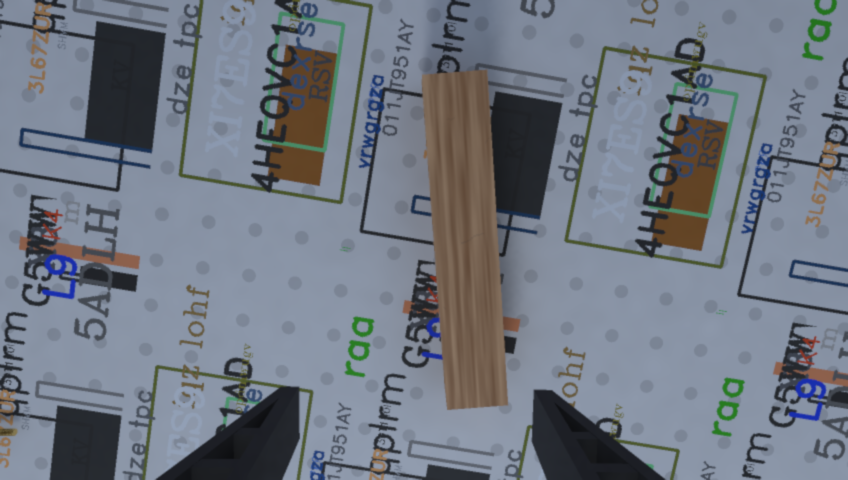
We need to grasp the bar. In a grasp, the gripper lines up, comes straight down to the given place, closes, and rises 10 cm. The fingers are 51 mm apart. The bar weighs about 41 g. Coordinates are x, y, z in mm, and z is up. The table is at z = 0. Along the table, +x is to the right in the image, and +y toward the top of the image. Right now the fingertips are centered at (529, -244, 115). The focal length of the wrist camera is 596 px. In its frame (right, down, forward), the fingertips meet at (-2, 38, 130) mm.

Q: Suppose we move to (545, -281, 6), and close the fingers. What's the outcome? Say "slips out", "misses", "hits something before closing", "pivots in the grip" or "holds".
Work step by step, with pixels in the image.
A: Open fingertips: (396, 392) and (520, 394)
Their height above the table: 6 mm
Way in: clear.
The fingers overlap it by 18 mm from their tips.
Width at the pads: 23 mm
Once gripped, the pads press on it head-on.
Weight: about 41 g
Center of mass: (464, 241), 61 mm horizontally from the middle of where it's gripped
The pads can hold that.
Answer: holds

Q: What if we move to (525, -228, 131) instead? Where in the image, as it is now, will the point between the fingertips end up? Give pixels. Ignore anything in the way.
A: (396, 371)
